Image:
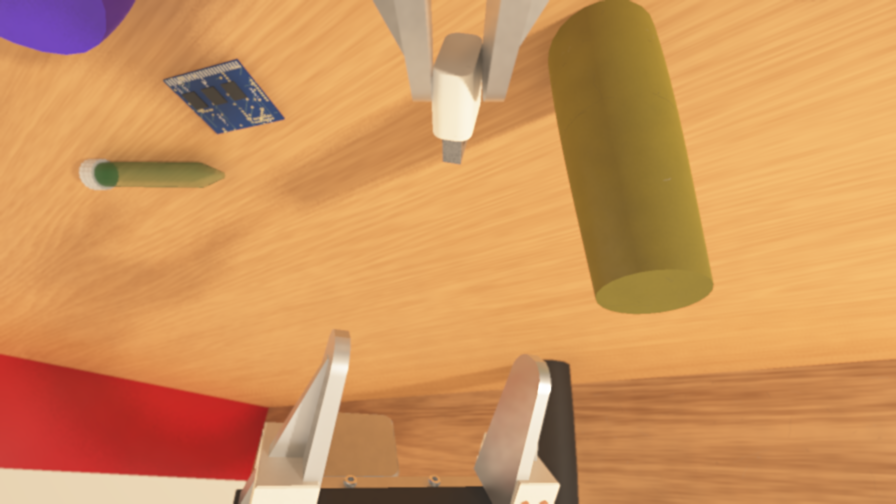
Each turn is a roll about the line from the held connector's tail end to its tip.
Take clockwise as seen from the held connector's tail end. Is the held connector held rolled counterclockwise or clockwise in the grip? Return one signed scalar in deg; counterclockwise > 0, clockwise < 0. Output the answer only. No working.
-12
